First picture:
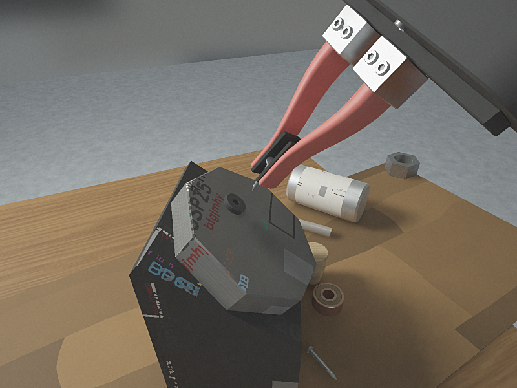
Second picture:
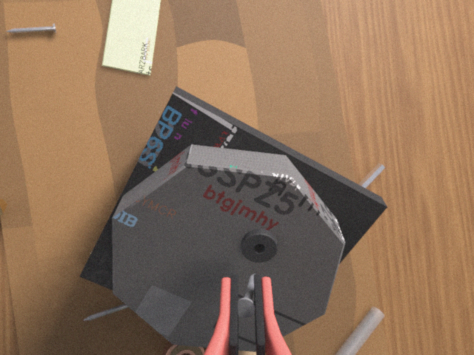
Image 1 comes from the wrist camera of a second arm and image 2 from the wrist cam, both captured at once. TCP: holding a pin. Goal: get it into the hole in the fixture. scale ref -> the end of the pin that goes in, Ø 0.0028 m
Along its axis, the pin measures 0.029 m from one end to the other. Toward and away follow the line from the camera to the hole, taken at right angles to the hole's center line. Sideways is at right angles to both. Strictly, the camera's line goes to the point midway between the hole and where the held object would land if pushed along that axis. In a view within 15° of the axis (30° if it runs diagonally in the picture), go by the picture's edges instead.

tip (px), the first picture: (252, 190)
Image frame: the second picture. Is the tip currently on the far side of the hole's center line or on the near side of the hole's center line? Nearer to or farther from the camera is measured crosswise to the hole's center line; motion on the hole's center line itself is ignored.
far side
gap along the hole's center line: 14 mm
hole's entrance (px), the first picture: (236, 202)
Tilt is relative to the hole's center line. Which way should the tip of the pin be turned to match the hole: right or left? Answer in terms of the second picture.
Left
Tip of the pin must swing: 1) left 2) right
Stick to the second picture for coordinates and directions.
1
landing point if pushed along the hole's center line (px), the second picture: (253, 251)
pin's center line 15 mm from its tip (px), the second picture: (250, 290)
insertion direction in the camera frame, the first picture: [-0.60, 0.63, 0.50]
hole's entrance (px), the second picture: (259, 248)
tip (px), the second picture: (254, 274)
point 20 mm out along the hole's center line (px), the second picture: (261, 281)
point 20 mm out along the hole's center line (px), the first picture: (255, 181)
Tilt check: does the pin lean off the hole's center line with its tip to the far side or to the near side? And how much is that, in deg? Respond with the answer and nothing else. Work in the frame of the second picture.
18° to the far side
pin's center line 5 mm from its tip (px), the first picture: (255, 186)
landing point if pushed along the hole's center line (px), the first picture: (239, 205)
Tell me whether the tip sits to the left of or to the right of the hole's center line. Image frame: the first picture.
right
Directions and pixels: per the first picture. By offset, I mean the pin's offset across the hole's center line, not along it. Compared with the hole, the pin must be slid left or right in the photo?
Left
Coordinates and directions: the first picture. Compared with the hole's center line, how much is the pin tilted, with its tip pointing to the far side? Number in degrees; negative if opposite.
18
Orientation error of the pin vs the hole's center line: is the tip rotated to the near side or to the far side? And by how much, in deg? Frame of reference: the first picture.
18° to the far side
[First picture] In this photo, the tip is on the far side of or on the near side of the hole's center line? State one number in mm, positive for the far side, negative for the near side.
-1
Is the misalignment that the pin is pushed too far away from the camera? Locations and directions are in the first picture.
No
